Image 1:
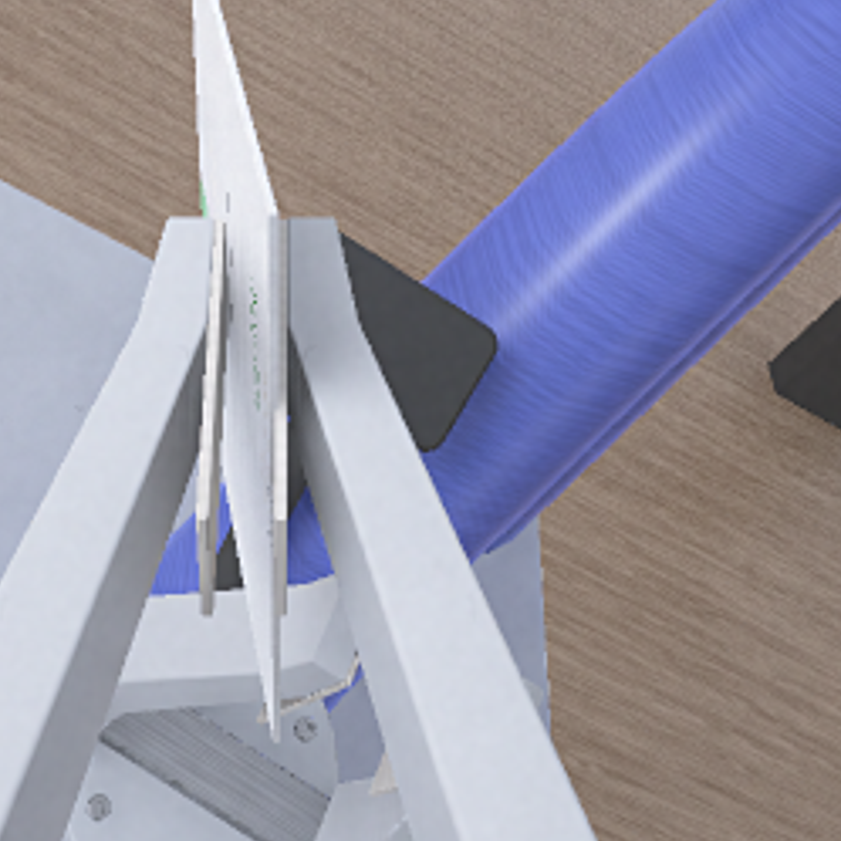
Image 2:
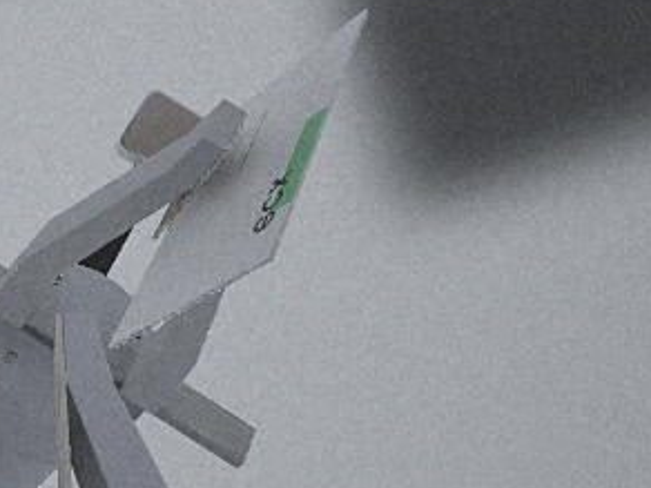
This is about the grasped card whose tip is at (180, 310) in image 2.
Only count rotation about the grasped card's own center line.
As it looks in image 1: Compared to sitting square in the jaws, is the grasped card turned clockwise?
No
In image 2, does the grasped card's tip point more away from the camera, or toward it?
Toward
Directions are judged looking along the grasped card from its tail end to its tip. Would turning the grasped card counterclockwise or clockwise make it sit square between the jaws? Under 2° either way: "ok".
Clockwise
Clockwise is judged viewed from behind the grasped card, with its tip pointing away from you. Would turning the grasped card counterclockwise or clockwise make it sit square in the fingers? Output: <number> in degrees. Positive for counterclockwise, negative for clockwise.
-11
